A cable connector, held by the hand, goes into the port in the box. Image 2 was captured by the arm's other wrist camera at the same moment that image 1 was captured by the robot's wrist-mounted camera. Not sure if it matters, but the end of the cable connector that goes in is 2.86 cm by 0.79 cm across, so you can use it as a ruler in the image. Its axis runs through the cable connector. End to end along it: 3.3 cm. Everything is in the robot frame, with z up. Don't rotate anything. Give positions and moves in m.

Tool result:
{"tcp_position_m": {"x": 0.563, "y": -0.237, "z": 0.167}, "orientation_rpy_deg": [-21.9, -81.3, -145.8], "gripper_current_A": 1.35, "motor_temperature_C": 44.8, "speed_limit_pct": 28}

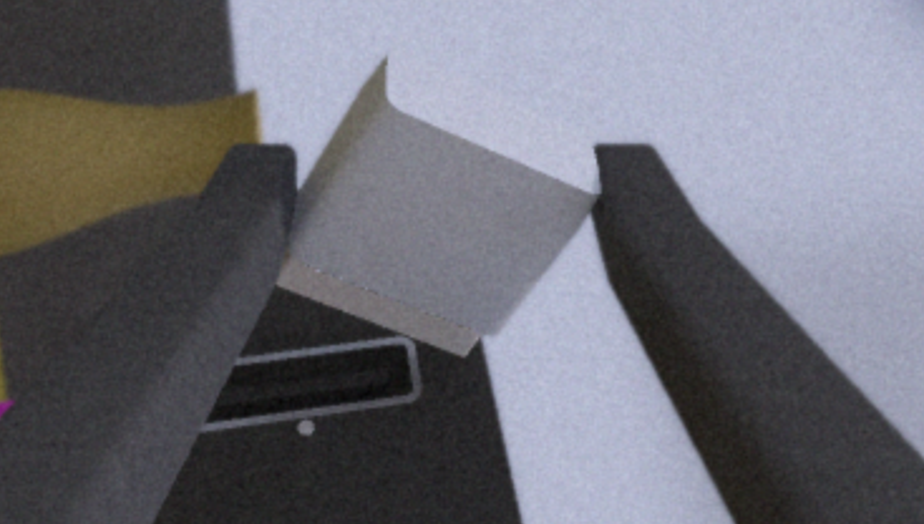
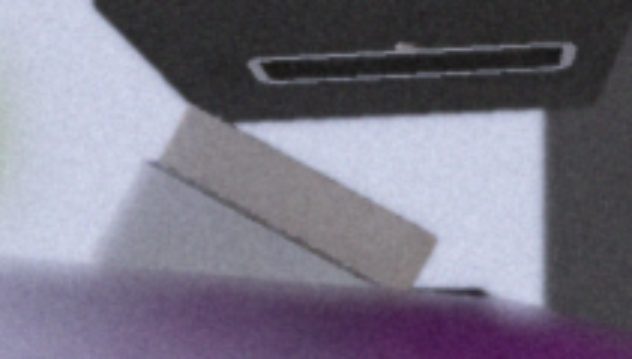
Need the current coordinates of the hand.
{"x": 0.563, "y": -0.237, "z": 0.167}
